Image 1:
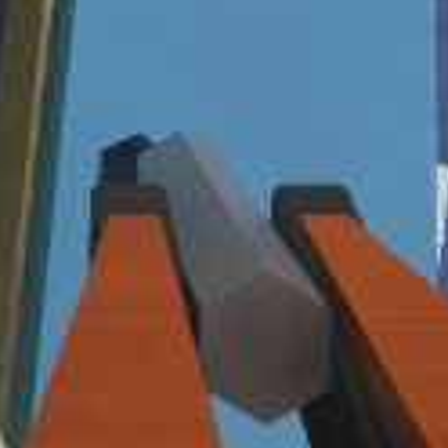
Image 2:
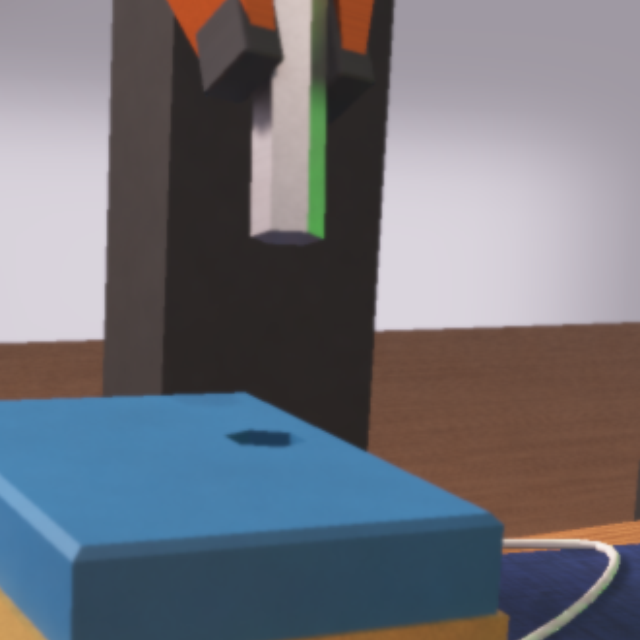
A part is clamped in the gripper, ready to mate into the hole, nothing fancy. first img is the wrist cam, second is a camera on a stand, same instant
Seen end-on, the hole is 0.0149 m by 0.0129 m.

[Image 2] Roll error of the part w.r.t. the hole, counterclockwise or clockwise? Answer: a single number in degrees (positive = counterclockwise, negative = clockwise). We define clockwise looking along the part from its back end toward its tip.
8

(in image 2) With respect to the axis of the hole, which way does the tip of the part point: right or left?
Right

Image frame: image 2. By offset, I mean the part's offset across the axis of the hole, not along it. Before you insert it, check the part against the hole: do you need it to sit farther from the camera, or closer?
Closer

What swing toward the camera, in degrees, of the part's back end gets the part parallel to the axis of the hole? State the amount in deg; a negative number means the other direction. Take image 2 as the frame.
18

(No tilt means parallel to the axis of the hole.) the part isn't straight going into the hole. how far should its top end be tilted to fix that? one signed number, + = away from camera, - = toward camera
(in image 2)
-18°

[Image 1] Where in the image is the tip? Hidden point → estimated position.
(180, 179)

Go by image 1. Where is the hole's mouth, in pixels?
(136, 179)

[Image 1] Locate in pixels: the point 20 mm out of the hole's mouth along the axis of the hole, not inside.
(168, 177)

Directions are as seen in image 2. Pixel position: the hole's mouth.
(265, 438)

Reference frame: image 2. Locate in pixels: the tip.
(287, 237)

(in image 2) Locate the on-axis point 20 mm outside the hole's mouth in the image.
(270, 328)

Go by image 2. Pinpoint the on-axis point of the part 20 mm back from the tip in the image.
(289, 127)

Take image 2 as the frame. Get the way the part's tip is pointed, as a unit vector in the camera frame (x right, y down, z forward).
[0.00, 0.99, -0.10]

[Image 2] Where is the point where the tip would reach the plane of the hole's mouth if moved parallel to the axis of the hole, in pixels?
(277, 436)

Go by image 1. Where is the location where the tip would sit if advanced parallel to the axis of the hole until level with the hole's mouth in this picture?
(120, 182)

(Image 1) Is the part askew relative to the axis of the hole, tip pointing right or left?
Right
